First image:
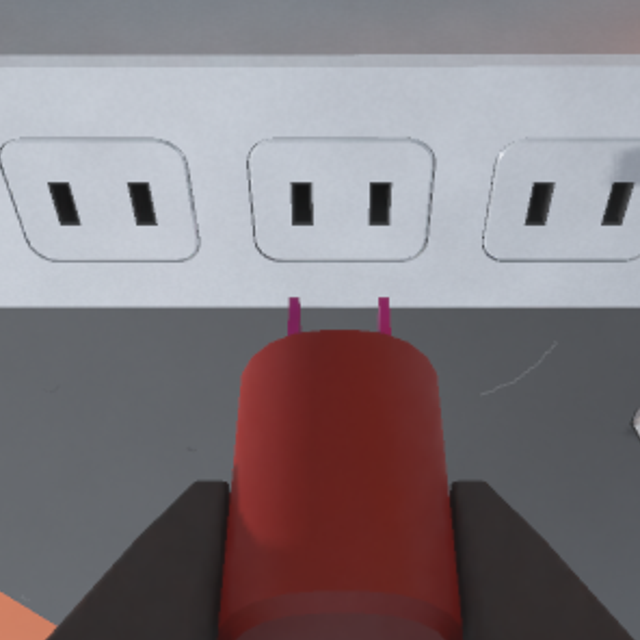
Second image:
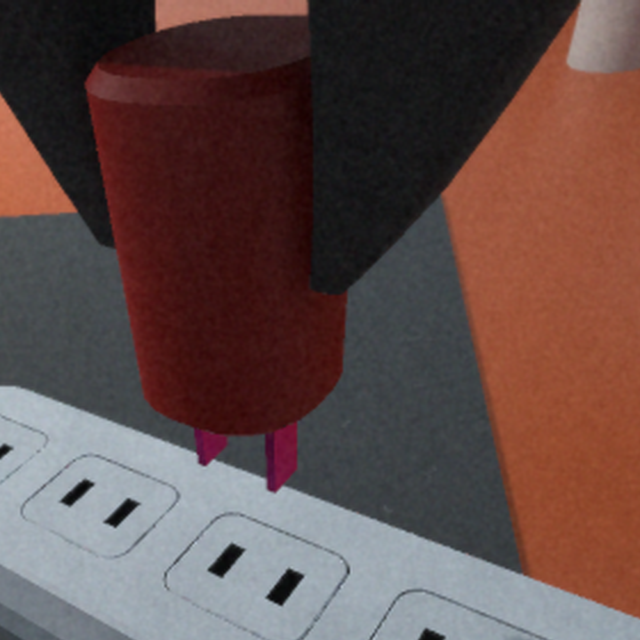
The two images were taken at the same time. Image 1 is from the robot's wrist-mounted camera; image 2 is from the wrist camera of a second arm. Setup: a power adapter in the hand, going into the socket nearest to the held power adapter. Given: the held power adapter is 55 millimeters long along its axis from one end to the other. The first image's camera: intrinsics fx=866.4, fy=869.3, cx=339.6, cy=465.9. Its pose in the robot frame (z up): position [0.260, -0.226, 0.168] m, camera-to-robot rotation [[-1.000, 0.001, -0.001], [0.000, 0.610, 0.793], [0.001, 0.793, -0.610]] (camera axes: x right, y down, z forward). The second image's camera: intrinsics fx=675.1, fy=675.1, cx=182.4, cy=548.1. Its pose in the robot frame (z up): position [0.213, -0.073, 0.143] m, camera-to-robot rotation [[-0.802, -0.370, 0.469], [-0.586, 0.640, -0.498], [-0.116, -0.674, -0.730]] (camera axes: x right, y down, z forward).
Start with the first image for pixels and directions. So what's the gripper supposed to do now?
It's lined up and straight, so slide it straight in.
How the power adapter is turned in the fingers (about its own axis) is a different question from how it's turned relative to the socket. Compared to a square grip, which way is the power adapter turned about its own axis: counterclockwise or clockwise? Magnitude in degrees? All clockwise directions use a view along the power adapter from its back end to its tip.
0.0°
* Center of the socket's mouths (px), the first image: (341, 204)
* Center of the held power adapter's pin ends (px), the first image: (339, 312)
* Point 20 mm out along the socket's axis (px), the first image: (341, 286)
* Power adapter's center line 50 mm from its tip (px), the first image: (340, 624)
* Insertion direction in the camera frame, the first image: [0.00, -0.79, 0.61]
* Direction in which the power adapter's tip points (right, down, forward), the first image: [0.00, -0.79, 0.61]
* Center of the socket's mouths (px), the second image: (255, 573)
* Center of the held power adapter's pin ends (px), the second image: (246, 468)
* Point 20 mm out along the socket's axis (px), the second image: (250, 493)
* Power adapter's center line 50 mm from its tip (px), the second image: (224, 100)
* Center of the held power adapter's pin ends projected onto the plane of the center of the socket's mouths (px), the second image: (253, 573)
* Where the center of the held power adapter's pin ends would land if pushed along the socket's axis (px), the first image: (339, 205)
